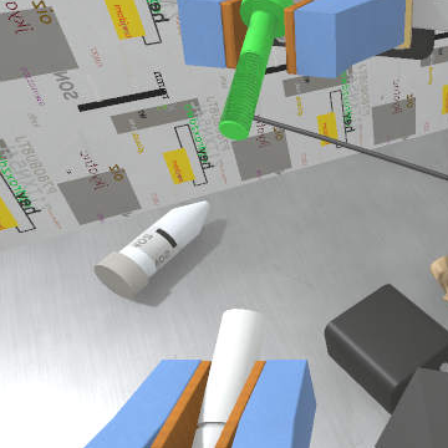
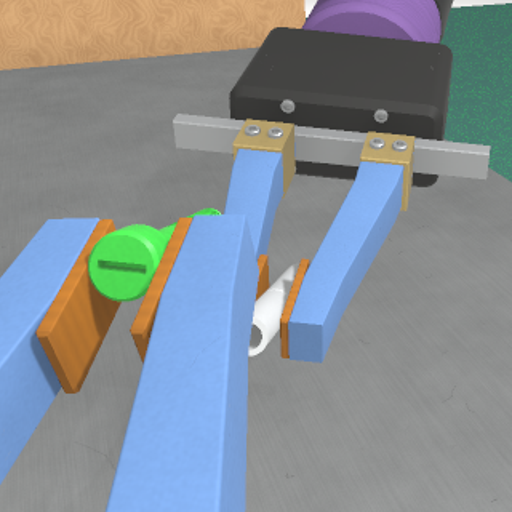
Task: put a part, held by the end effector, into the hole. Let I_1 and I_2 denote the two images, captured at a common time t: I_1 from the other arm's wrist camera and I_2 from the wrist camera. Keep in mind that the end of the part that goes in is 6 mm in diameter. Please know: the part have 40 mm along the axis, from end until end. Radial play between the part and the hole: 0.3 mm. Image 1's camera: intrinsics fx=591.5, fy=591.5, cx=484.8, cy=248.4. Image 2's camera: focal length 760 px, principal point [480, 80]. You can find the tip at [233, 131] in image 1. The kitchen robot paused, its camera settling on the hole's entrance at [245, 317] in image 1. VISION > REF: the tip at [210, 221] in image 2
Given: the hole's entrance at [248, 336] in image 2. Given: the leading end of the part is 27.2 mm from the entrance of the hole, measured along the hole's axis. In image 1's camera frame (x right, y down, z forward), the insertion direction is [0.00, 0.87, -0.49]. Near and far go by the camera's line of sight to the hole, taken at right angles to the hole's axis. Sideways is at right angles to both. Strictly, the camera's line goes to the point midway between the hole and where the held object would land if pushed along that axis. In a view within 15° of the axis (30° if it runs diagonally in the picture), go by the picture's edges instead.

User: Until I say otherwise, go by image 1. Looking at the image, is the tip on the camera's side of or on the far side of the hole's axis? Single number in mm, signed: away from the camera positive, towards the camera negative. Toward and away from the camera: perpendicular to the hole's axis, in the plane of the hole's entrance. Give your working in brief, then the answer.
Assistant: Image 1: tip at [233, 131], hole at [245, 317]
Image 2: tip at [210, 221], hole at [248, 336]
Let g be the gap along the axis, d the offset away from image 1's camera, and s the offset to the right in image 1
s ≈ -10.9 mm
In image 1 it looks 36.8 mm out along the axis: 0.93 g - 0.36 d - 0.01 s = 36.8
In image 2 it looks -22.1 mm across the axis (right is positive): 0.87 d - 0.49 s = -22.1
Solving: g = 27.2 mm, d = -31.5 mm
Answer: -31.5
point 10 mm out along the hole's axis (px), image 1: [253, 278]
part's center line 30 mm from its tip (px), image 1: [262, 30]
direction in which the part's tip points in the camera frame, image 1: [-0.01, 0.87, -0.49]
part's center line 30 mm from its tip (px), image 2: [148, 253]
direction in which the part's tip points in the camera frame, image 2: [0.00, 0.01, 1.00]
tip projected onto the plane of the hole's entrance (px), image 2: [247, 202]
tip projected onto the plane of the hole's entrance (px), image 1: [202, 247]
